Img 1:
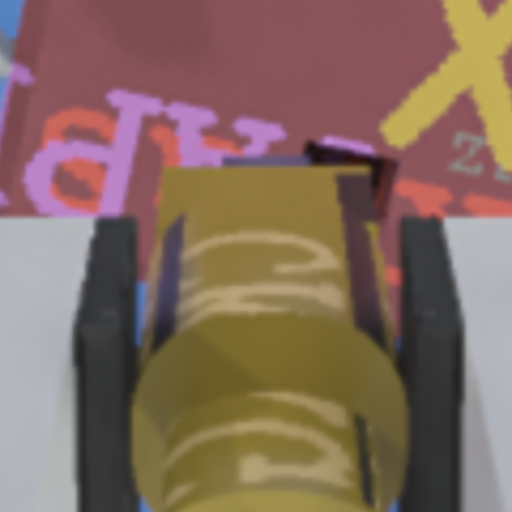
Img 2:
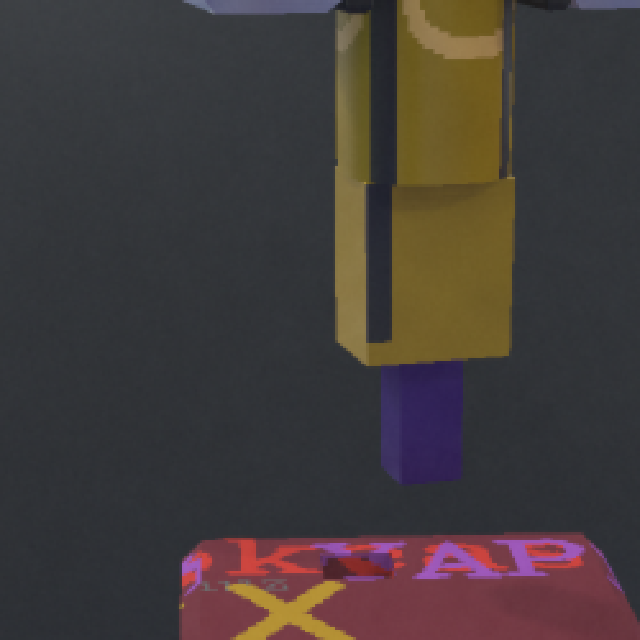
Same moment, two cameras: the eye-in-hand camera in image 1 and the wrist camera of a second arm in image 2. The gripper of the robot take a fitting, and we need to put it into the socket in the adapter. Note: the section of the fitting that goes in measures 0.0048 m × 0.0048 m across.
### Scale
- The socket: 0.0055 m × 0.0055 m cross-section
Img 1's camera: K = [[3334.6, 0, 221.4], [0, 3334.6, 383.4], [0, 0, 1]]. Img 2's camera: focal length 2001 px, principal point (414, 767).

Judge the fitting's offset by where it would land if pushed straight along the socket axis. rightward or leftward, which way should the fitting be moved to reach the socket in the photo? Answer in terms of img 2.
leftward
